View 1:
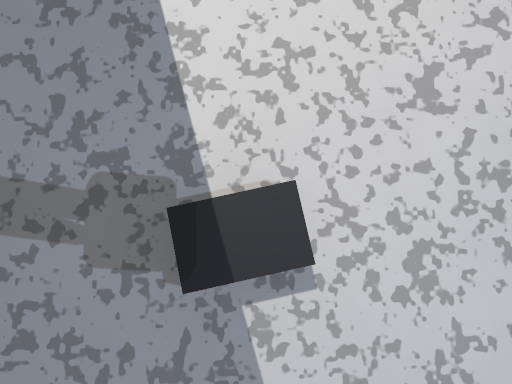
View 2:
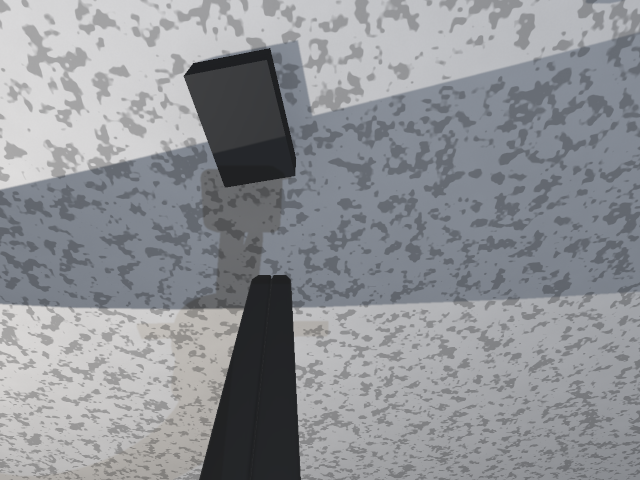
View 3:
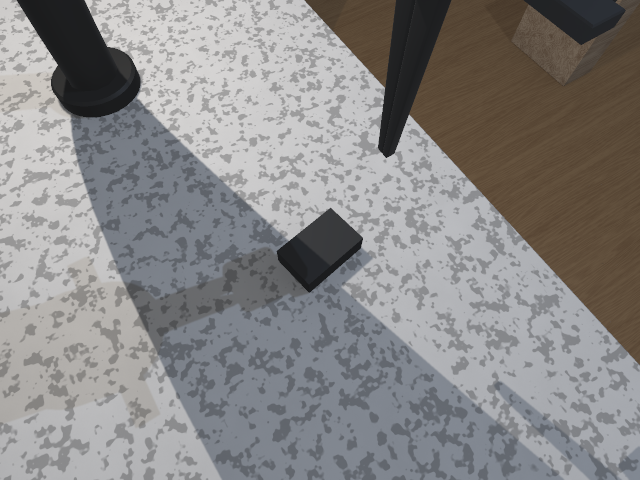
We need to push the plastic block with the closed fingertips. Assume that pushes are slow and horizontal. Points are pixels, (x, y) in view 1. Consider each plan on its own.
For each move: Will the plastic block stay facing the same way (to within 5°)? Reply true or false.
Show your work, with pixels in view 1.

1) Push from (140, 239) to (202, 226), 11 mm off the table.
Center of mass: (241, 236)
Looking along the push, its line passes 9 mm left of the center of mass.
Pushing on the left turns it clockwise.
Answer: false

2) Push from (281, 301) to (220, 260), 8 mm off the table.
Center of mass: (241, 236)
Looking along the push, its line passes 16 mm left of the center of mass.
Pushing on the left turns it clockwise.
Answer: false

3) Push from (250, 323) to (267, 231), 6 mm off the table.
Center of mass: (241, 236)
Looking along the push, its line passes 13 mm right of the center of mass.
Pushing on the right turns it counterclockwise.
Answer: false
